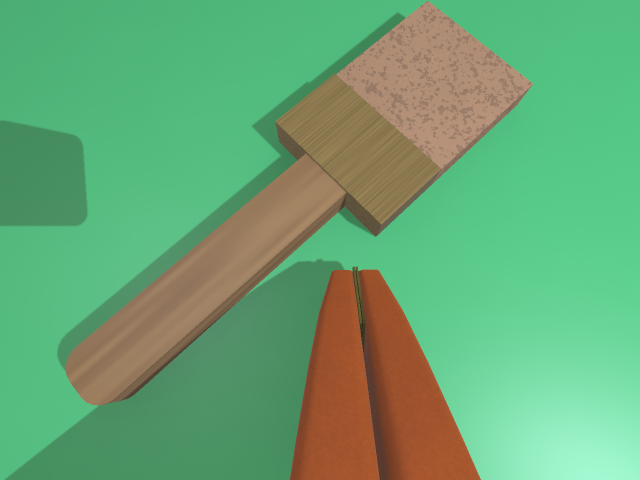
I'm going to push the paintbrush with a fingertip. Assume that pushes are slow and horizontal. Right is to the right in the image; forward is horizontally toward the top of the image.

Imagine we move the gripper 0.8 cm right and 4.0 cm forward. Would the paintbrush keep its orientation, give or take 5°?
No

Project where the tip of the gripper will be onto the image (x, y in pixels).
[376, 161]

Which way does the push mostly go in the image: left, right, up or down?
up
